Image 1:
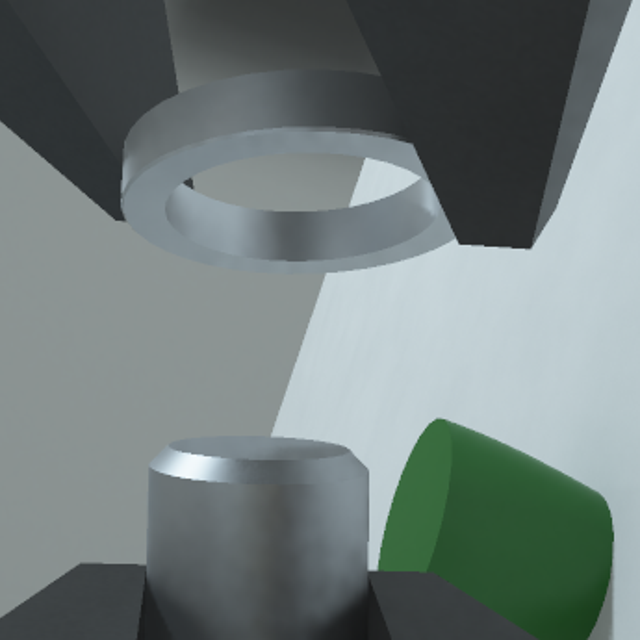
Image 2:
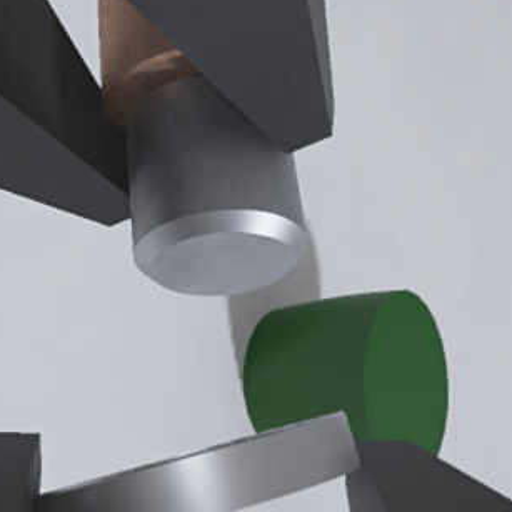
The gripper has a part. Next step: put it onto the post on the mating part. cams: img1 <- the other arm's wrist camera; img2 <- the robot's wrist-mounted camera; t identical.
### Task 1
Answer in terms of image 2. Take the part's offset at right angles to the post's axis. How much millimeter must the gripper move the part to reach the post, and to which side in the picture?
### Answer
6.2 mm to the right
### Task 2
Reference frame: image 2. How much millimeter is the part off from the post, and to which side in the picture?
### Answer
6.2 mm to the left
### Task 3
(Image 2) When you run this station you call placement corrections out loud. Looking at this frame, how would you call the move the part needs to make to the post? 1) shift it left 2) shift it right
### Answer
2
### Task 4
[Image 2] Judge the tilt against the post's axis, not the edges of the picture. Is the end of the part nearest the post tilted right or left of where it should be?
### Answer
left
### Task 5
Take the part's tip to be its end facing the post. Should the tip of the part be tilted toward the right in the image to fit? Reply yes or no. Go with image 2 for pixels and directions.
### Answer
yes
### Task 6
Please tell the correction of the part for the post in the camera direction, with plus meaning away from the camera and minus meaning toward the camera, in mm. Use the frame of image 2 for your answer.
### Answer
+2.9 mm
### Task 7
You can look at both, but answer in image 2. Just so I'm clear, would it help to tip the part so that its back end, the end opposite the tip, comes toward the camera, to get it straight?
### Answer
Yes
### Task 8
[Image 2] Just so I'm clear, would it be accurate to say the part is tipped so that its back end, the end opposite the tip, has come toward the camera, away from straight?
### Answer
No
